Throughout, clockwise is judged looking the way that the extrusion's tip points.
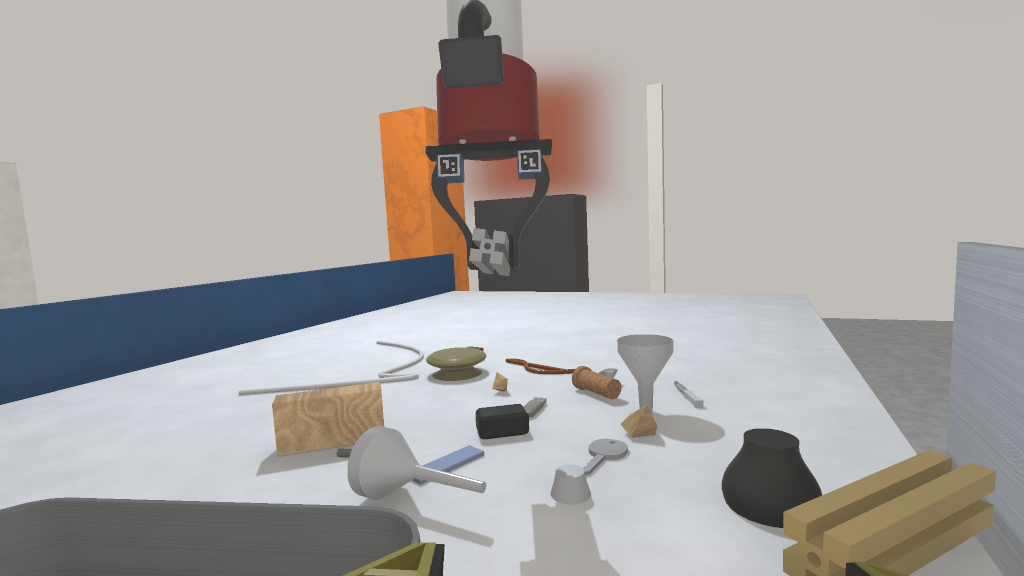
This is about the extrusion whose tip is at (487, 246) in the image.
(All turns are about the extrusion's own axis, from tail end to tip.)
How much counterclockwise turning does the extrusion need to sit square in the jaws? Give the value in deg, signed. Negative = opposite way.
-10
